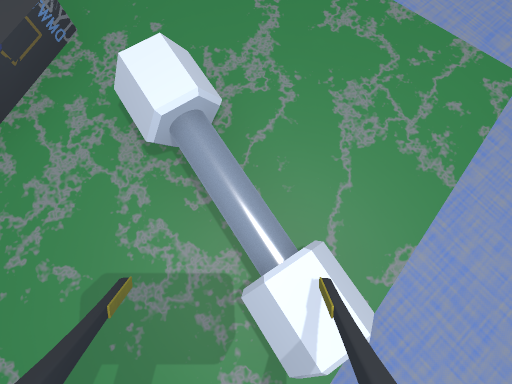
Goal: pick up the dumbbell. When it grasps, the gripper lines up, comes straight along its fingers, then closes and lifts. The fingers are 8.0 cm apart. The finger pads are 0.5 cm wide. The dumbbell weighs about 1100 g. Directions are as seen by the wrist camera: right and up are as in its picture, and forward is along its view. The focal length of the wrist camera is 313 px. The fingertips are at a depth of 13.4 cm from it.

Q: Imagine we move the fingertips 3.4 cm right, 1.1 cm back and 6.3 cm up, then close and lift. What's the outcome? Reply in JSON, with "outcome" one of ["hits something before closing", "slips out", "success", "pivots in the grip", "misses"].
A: {"outcome": "misses"}

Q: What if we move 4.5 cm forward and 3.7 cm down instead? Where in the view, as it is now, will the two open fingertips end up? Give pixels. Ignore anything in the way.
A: (163, 322) and (303, 322)

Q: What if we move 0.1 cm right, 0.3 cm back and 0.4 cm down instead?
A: (131, 293) and (322, 294)
